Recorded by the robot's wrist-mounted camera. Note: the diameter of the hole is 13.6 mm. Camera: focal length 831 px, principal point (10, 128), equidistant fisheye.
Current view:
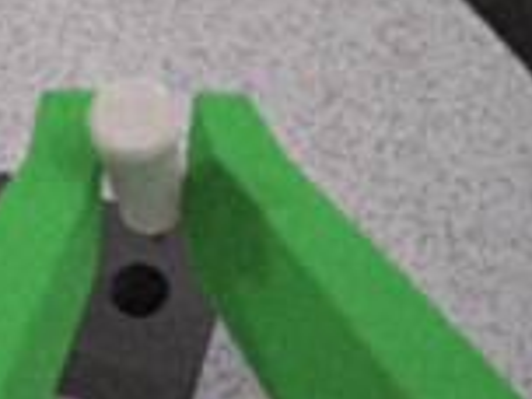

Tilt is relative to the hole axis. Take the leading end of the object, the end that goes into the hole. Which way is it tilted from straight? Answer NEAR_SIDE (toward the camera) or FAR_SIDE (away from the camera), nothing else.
FAR_SIDE
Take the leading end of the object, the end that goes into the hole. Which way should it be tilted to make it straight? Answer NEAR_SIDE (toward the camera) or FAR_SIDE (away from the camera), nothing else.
NEAR_SIDE
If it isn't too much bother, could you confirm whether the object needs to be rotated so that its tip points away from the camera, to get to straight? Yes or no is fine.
No
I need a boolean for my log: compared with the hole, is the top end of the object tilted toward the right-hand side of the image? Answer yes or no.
no
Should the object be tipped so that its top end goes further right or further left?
right
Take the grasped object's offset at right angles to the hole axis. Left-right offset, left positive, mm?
-3.7 mm
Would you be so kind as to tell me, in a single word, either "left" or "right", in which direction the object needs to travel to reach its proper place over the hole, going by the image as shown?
left
